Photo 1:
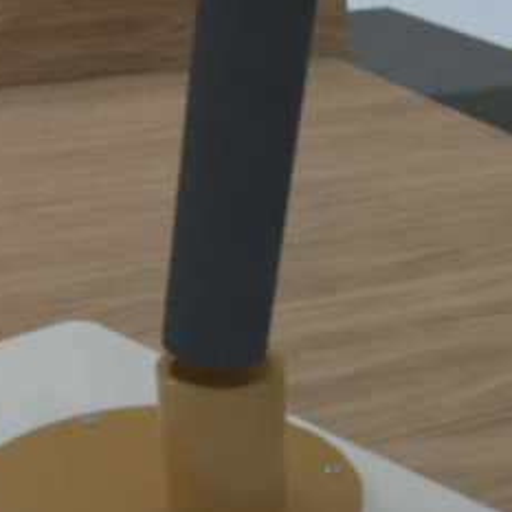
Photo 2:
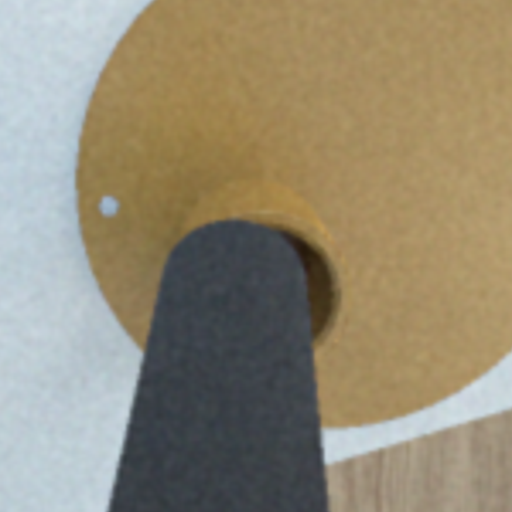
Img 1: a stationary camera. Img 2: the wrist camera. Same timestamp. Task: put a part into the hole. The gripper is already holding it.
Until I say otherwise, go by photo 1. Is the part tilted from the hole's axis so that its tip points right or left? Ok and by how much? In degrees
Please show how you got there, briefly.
Tip at (214, 346)
50 mm back along its center line: (238, 155)
If it were straight, that would be at (205, 153)
The difference has a component of 32.2 px right
At about 4.19 px/mm, that's 32.2 / 4.19 = 7.7 mm
Its back end leans asin(7.7 / 50) = 9° that way, so its tip points left
So: Left, 9°

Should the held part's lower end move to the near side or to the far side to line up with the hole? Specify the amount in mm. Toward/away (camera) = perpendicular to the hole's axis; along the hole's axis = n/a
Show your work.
Photo 1: tip at (214, 346), hole at (220, 362)
Photo 2: tip at (233, 287), hole at (264, 297)
Let g be the gap along the axis, d the offset away from photo 1's camera, and s the offset to the right in photo 1
s ≈ -1.5 mm
In photo 1 it looks 4.2 mm out along the axis: 0.92 g + 0.4 d = 4.2
In photo 2 it looks -5.1 mm across the axis (right is positive): 0.82 d - 0.57 s = -5.1
Solving: g = 7.7 mm, d = -7.3 mm
So: Far side, 7.3 mm
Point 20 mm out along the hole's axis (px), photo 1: (217, 291)
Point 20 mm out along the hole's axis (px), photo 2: (271, 325)
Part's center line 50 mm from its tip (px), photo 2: (225, 414)
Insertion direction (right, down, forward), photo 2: [-0.01, -0.25, 0.97]
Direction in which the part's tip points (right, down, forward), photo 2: [0.05, -0.39, 0.92]
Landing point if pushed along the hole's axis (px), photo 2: (231, 278)
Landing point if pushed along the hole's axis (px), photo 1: (215, 374)
